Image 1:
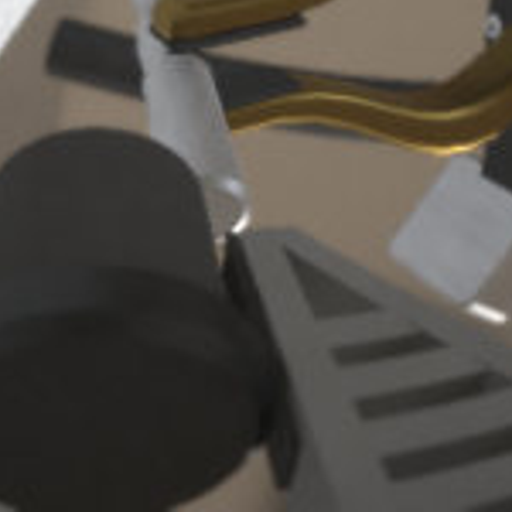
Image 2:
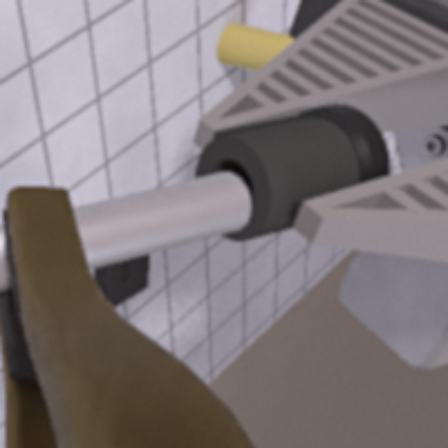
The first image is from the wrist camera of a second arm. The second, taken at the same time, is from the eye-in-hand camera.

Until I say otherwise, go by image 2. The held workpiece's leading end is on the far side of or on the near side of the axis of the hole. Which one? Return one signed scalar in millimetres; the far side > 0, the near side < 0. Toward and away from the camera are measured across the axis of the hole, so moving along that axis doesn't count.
-13.8
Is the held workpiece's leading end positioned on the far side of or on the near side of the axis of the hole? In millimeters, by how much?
near side, 13.8 mm
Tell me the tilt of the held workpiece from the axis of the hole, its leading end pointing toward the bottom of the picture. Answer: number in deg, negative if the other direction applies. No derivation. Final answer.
0
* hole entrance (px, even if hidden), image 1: (94, 218)
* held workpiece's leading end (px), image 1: (206, 215)
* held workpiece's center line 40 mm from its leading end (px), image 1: (172, 58)
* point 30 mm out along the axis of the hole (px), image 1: (93, 72)
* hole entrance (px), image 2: (230, 189)
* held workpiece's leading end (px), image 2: (233, 200)
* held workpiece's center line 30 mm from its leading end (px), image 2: (64, 242)
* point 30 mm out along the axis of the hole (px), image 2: (82, 225)
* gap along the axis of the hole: 11.3 mm
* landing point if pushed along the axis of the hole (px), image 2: (291, 186)
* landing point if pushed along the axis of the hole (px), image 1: (221, 283)
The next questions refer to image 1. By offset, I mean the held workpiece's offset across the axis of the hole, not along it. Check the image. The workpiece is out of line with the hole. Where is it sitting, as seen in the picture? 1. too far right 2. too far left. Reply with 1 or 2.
1
